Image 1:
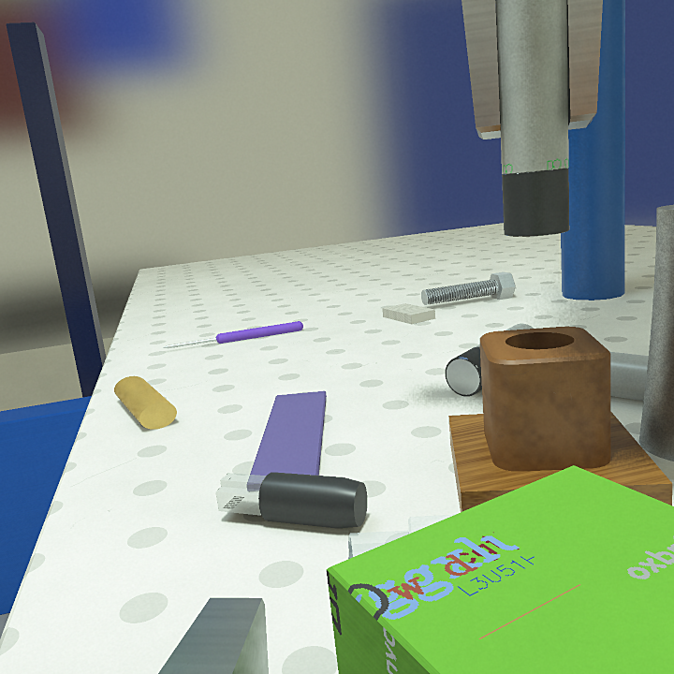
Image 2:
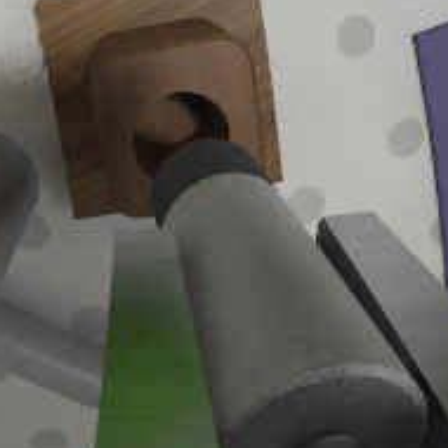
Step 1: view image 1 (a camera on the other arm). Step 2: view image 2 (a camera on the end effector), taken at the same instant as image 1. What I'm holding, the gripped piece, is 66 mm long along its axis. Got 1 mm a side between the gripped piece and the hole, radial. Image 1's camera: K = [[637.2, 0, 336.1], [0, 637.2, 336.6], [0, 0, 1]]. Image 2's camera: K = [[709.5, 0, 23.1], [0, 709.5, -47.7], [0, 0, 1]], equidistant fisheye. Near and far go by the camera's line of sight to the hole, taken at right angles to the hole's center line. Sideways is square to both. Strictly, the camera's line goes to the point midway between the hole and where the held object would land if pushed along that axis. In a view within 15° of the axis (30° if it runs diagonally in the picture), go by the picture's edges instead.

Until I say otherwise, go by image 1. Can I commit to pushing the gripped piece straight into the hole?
Yes. It's lined up and straight, so push it straight in.
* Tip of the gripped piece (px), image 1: (536,233)
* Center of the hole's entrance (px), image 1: (539,340)
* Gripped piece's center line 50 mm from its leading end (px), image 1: (532,50)
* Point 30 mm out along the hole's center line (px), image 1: (536,242)
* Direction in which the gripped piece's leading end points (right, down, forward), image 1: [0.10, 0.97, 0.24]
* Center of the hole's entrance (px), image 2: (182,139)
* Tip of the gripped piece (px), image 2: (207,191)
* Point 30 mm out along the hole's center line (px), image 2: (204,189)
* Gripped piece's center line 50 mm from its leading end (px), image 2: (282,361)
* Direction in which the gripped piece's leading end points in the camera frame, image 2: [0.10, -0.01, 1.00]
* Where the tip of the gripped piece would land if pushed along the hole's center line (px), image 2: (182,137)
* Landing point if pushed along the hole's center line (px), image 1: (539,340)
